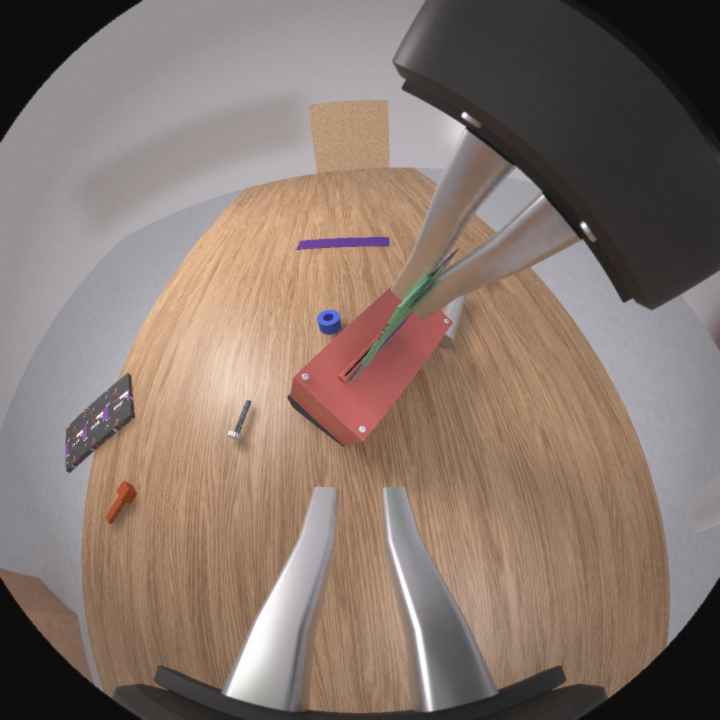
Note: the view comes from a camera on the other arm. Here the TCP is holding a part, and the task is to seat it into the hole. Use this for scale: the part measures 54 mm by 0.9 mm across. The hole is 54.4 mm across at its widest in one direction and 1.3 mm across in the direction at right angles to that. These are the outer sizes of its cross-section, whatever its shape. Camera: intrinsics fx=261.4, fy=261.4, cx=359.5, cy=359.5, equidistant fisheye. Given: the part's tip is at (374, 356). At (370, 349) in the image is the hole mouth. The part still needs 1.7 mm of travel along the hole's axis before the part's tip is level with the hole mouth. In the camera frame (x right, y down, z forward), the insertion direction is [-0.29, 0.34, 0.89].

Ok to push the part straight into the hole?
No. Tilt the part's back end 3° to the right and 2° toward the bottom of the picture, pivoting on its tip. Move the part 0.0020 m to the left and 0.0059 m toward the top of the picture. Then push it straight in.
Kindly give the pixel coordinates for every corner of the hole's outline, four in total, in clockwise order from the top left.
(390, 326), (392, 327), (346, 375), (345, 374)
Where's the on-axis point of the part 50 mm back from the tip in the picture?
(402, 317)
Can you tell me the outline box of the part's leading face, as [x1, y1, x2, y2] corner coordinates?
[349, 333, 395, 383]
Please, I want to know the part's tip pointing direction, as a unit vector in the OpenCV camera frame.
[-0.24, 0.38, 0.89]
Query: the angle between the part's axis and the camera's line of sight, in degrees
29°
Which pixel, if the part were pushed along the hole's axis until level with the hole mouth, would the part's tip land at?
(373, 357)
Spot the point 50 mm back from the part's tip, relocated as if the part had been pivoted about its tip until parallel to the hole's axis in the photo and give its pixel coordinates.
(407, 321)
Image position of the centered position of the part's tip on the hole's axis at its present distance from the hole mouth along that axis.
(371, 348)
